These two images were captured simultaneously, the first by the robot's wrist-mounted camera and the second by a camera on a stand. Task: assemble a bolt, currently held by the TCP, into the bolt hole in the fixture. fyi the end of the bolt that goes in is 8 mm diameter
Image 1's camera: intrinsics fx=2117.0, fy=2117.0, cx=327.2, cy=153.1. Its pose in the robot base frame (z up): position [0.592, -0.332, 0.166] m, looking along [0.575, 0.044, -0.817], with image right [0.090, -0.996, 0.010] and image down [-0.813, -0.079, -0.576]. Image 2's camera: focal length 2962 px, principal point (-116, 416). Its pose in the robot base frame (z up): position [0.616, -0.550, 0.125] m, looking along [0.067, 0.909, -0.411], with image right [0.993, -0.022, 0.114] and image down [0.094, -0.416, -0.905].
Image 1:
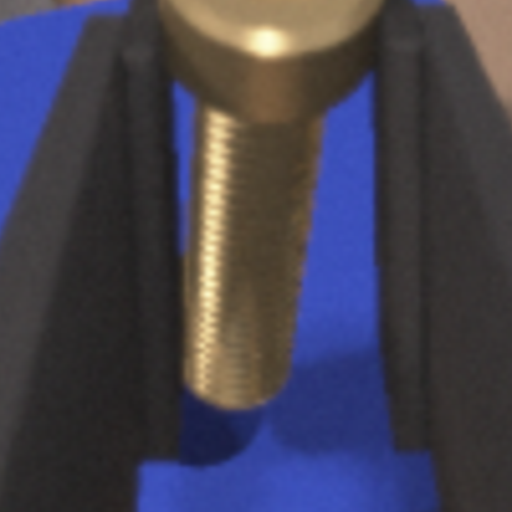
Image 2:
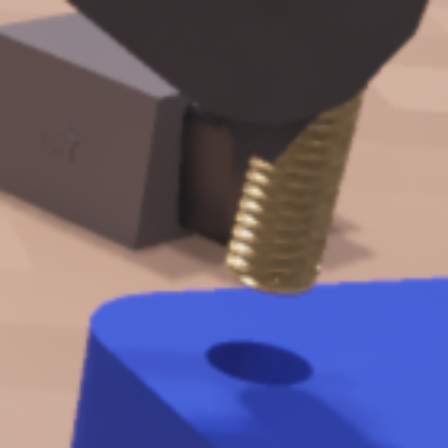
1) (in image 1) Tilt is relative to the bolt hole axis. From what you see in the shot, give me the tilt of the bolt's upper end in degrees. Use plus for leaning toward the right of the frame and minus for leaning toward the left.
4.6°
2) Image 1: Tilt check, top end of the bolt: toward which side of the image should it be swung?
Left
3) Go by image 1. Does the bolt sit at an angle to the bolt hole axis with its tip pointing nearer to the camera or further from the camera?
Nearer
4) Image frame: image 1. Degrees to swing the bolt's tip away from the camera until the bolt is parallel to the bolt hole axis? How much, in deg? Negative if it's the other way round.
2.0
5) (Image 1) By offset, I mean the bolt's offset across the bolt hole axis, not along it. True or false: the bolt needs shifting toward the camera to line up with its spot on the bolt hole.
False
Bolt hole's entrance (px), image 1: (199, 409)
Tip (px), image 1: (235, 363)
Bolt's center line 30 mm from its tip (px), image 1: (262, 91)
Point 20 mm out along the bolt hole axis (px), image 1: (187, 264)
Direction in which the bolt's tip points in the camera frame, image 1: [-0.09, 0.61, 0.79]
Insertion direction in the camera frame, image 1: [-0.01, 0.58, 0.82]
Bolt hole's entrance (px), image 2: (259, 362)
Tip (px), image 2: (270, 276)
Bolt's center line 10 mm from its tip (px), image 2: (297, 168)
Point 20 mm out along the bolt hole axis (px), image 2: (299, 144)
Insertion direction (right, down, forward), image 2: [-0.11, 0.90, 0.41]
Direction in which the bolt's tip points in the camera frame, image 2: [-0.16, 0.87, 0.47]
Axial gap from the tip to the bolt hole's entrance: 9.2 mm
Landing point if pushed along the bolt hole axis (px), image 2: (252, 375)
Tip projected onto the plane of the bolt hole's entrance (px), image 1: (238, 425)
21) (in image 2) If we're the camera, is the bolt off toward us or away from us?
toward us
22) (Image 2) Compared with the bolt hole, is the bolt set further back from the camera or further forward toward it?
Further forward
